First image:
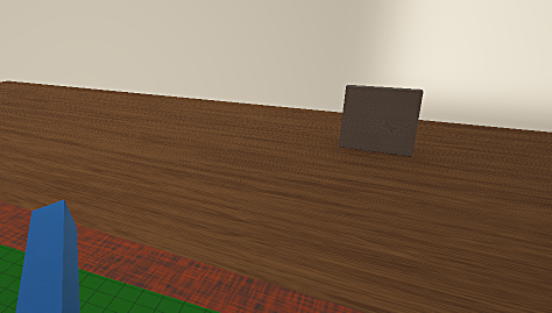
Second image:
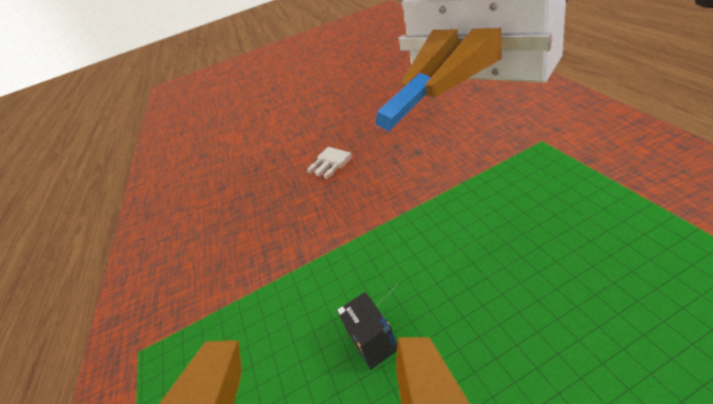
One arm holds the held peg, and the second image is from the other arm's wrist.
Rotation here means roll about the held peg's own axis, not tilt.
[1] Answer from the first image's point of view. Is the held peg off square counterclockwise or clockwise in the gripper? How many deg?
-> counterclockwise, 21°
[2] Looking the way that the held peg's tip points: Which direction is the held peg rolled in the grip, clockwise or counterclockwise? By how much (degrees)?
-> counterclockwise, 21°
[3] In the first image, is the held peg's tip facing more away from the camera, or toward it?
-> away
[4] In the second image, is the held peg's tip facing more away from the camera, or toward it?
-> toward
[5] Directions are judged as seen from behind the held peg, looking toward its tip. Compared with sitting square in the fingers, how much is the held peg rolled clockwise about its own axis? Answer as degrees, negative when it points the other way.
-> -21
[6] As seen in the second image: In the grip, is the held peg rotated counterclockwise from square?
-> no
